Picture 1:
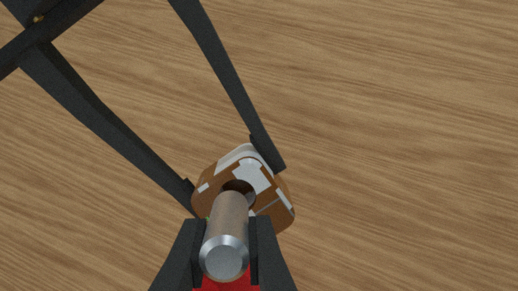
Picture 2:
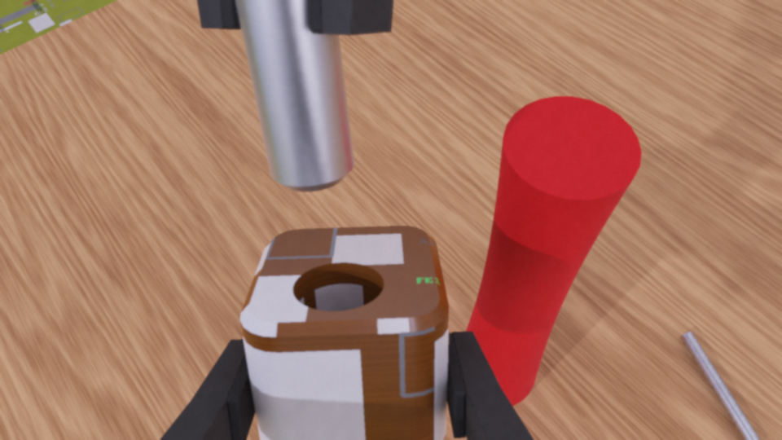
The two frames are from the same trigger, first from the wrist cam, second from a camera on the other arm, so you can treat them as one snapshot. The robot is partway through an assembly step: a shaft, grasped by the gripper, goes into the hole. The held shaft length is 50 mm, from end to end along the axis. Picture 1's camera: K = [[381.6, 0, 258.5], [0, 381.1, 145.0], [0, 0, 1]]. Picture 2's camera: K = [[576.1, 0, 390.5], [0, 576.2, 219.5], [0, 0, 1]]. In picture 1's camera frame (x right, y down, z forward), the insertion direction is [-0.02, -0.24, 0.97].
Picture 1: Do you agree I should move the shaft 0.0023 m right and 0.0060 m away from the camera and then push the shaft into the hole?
Not yet. Swing the shaft's rear end 4.9 degrees away from the camera, pivoting on its tip. Then make that move, and guide it straight in.
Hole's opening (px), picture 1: [237, 197]
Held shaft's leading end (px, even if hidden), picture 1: [230, 206]
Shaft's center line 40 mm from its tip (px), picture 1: [225, 247]
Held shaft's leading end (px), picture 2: [314, 178]
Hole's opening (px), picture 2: [338, 285]
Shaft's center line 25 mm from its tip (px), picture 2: [290, 27]
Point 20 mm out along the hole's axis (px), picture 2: [331, 193]
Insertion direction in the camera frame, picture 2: [0.03, 0.90, 0.43]
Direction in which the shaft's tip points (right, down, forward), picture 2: [0.08, 0.87, 0.49]
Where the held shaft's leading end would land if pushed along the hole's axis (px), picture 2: [325, 302]
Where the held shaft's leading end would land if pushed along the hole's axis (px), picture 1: [233, 184]
